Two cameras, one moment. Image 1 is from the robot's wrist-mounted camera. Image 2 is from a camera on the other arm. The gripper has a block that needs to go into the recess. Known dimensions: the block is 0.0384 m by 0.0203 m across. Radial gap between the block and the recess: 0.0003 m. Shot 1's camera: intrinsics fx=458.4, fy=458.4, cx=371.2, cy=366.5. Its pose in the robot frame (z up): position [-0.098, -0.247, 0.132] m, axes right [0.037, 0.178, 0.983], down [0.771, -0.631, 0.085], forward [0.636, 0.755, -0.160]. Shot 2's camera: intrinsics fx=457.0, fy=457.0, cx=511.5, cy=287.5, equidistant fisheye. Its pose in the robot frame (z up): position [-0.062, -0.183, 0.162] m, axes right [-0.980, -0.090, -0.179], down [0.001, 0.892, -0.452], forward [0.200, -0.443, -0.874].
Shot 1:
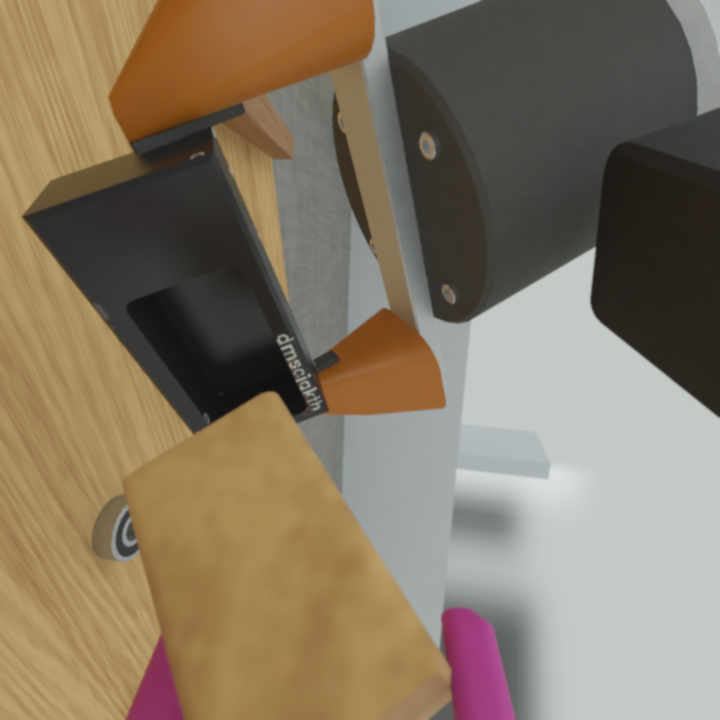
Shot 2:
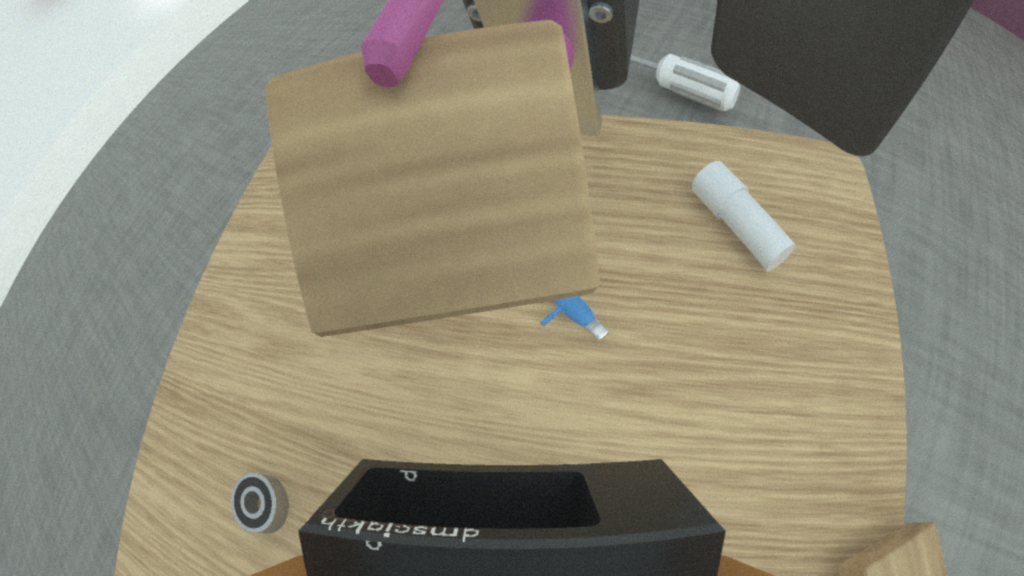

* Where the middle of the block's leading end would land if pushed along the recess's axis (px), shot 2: (460, 501)
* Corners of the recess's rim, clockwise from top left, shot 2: (370, 466), (581, 470), (603, 525), (329, 516)
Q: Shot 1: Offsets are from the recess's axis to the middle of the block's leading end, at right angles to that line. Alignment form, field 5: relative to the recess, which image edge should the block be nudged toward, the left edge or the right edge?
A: Left edge
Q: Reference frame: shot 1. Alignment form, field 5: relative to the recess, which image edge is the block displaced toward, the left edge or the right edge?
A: Right edge
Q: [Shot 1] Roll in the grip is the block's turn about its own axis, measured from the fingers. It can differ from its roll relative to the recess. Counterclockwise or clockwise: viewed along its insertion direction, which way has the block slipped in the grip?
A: It has slipped counterclockwise in the grip.
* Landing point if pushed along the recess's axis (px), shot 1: (242, 365)
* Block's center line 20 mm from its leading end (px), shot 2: (431, 159)
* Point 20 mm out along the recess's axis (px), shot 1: (235, 436)
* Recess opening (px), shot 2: (468, 496)
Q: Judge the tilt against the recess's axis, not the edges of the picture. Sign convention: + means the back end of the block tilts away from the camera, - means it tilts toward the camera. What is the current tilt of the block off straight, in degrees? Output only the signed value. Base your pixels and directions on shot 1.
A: +4
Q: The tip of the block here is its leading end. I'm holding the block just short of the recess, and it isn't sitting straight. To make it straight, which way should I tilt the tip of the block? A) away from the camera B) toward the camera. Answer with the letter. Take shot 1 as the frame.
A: A
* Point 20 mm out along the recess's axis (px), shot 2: (466, 375)
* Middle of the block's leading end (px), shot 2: (456, 298)
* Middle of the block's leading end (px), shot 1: (257, 491)
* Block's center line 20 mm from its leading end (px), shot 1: (317, 615)
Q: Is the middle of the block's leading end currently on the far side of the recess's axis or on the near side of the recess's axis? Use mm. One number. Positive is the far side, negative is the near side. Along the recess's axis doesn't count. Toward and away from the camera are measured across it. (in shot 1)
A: 0.4
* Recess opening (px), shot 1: (229, 364)
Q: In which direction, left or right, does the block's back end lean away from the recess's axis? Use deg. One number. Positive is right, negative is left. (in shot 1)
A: 16
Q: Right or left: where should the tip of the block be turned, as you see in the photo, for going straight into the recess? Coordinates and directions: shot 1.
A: right
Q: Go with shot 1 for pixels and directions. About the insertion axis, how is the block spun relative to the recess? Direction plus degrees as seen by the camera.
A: CCW 2°
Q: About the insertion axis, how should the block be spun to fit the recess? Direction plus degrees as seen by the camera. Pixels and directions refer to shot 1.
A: CW 2°
